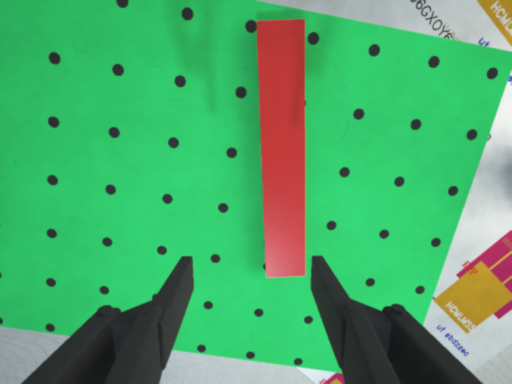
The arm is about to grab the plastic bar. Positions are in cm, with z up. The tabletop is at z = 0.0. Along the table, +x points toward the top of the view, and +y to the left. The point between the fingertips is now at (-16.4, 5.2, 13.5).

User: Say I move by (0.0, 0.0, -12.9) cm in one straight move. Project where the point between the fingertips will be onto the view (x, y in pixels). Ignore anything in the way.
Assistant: (252, 204)

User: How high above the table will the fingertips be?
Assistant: 0.6 cm

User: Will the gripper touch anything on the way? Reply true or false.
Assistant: true
